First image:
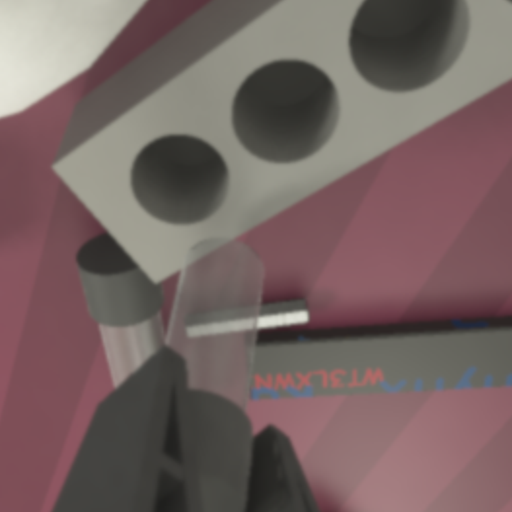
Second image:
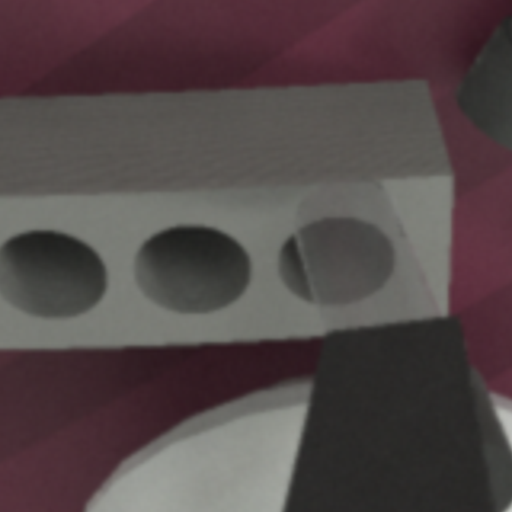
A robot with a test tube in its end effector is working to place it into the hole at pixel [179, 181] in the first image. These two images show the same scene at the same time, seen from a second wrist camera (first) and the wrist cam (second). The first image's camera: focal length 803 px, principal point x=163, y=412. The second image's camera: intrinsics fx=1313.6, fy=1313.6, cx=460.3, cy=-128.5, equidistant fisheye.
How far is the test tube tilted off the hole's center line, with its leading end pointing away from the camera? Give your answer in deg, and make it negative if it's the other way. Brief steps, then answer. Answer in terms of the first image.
If it were straight, the test tube would be seen about 35° from end-on
It's seen about 39° from end-on
Its tail end leans 39 - 35 = 4° further from the camera, so its leading end points nearer to the camera
Answer: -4
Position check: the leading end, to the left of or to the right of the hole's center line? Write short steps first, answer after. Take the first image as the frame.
Leading end at x=223, y=267, hole at x=179, y=181
Gap along the axis ≈ 7.9 mm
Pushed straight in, it lands at x=225, y=243
Its miss has a component of 51.4 px to the right
Scale that way ≈ 5.31 px/mm
Offset = 51.4 / 5.31 = 9.7 mm
Answer: Right
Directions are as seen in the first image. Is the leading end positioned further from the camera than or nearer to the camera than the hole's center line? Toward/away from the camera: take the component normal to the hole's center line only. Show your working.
The first image: leading end at x=223, y=267, hole at x=179, y=181
The second image: leading end at x=344, y=215, hole at x=336, y=262
Let g be the gap along the axis, d the offset away from the first image's camera, and s the offset to the right in the first image
s ≈ 9.7 mm
In the first image it looks 14.1 mm out along the axis: 0.49 g + 0.87 d - 0.06 s = 14.1
In the second image it looks -6.5 mm out along the axis: 0.66 g - 0.53 d - 0.54 s = -6.5
Solving: g = 8.0 mm, d = 12.4 mm
Answer: Further
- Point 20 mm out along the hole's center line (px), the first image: x=170, y=242
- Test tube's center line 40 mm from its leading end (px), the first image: x=194, y=431
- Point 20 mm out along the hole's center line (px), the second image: x=350, y=352
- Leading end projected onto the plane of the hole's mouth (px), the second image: x=338, y=182
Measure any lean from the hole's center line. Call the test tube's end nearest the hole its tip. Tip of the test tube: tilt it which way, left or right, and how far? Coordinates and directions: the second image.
6° to the right
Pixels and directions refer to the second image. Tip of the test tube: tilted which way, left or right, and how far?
6° to the left
